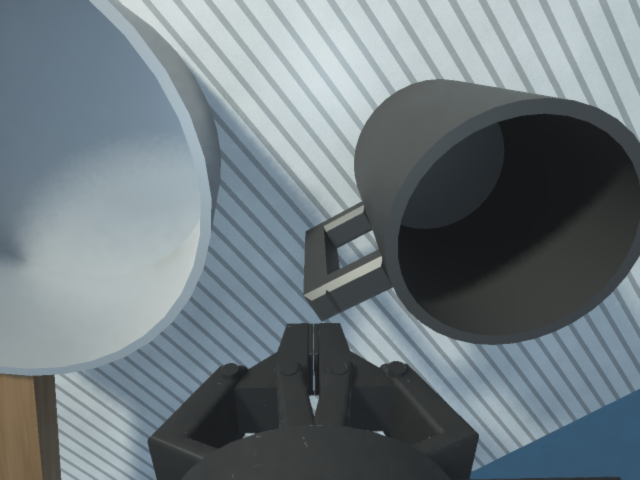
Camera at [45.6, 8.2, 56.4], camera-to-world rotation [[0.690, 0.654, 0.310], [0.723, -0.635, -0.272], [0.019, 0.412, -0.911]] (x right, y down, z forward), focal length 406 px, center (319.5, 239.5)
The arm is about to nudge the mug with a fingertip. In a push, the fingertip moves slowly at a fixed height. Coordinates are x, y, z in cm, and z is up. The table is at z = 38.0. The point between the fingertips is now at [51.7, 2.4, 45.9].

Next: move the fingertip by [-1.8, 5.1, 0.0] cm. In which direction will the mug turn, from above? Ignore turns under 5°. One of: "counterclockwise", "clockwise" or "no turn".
clockwise

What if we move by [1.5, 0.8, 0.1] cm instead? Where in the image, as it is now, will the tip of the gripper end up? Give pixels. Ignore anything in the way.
[363, 357]
